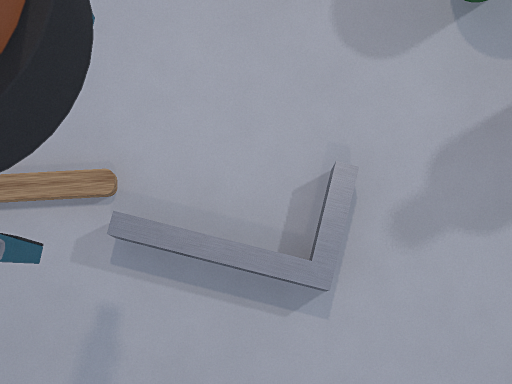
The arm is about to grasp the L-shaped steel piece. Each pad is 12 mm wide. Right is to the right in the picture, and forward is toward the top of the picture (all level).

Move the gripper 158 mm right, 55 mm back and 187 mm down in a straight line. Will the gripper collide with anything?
No
